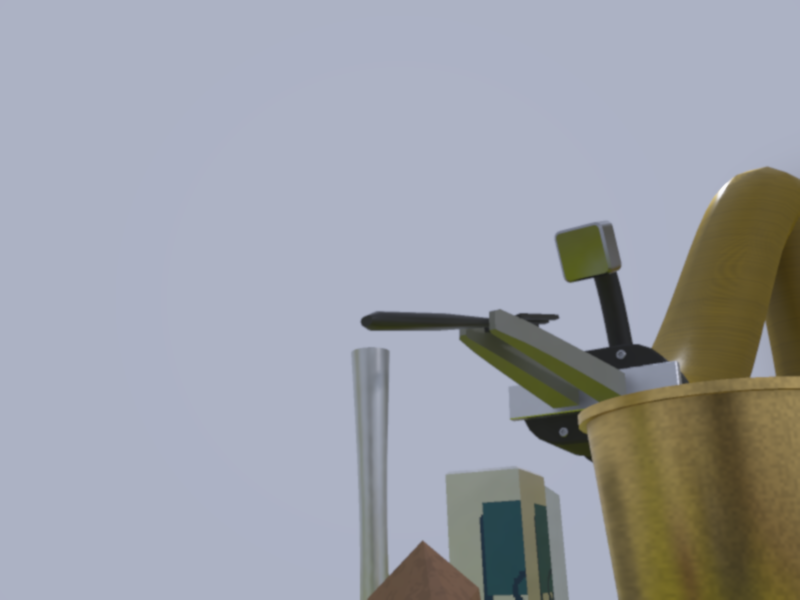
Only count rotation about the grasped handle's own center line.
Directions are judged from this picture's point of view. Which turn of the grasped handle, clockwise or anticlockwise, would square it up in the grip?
Clockwise

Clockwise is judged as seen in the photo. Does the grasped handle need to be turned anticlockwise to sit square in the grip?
No

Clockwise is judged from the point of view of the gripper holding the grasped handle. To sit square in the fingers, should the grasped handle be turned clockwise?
No

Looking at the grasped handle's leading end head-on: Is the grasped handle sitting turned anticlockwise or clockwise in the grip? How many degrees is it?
10 degrees anticlockwise
